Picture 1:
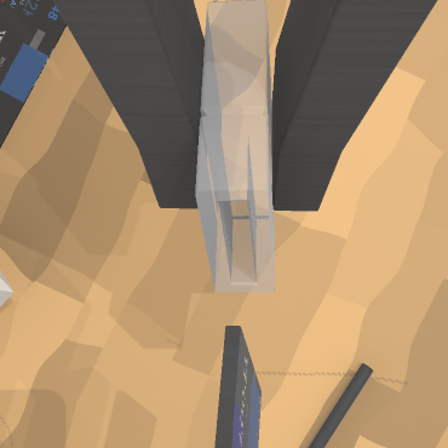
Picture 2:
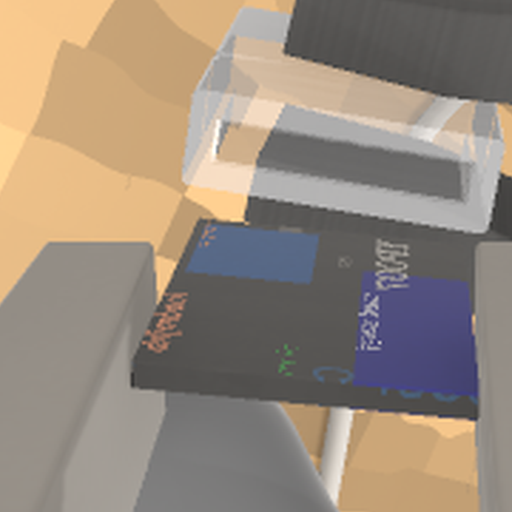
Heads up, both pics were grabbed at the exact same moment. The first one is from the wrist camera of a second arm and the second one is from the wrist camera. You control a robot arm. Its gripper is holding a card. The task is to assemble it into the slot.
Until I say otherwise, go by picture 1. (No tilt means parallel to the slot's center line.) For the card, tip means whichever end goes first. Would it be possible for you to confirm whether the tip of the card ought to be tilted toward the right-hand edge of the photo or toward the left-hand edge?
It ought to be tilted toward the left-hand edge.
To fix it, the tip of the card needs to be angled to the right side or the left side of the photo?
It needs to be angled to the left side.
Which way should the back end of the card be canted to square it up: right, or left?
It should be canted right.
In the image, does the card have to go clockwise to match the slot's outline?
Yes.
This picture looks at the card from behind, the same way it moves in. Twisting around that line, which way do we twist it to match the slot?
Clockwise.
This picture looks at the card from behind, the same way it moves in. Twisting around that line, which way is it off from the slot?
Counterclockwise.
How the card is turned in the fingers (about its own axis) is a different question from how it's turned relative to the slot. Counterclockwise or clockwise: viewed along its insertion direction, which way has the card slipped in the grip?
It has slipped clockwise in the grip.
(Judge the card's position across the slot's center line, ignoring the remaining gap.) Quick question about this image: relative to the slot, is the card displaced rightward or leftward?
It's displaced rightward.
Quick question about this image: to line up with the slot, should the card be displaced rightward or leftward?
It should be displaced leftward.
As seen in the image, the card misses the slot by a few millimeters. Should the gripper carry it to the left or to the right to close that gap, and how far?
To the left, 1.3 mm
